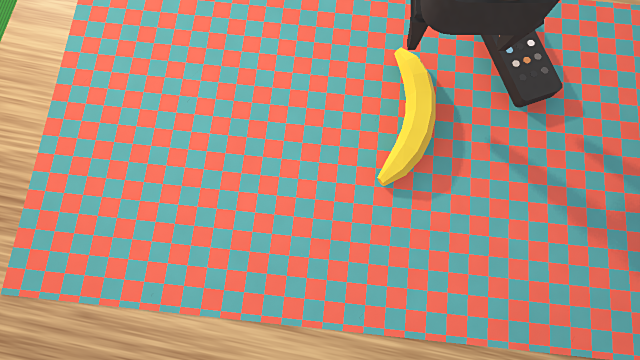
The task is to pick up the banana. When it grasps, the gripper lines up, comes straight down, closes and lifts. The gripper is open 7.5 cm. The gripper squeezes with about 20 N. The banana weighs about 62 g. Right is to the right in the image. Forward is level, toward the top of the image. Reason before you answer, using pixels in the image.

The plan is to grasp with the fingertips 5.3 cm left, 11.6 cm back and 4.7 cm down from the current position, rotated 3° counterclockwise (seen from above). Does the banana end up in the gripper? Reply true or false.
Open fingertips: (355, 183) and (433, 180)
Their height above the table: 1.2 cm
Way in: clear.
The fingers overlap it by 0.2 cm from their tips.
They only catch its edge, so the first finger pushes it aside.
Answer: false
